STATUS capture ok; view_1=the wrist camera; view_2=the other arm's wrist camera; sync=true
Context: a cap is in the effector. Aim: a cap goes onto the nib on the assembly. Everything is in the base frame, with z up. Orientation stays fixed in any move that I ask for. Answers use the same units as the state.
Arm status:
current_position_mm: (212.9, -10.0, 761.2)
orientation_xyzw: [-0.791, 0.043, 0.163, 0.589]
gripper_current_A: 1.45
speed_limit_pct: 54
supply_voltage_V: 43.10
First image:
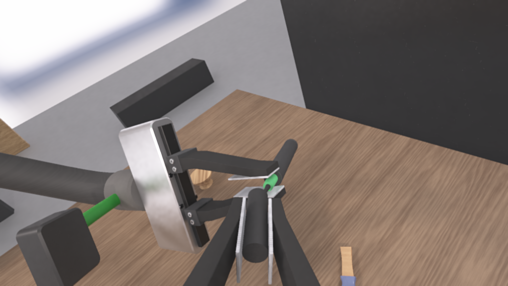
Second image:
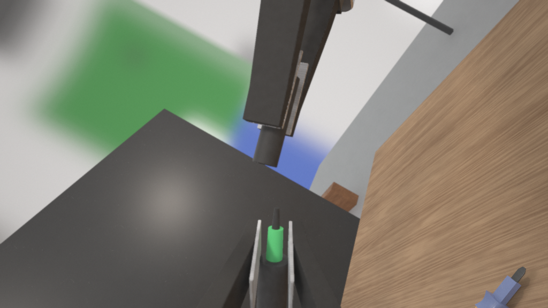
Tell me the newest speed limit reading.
54%
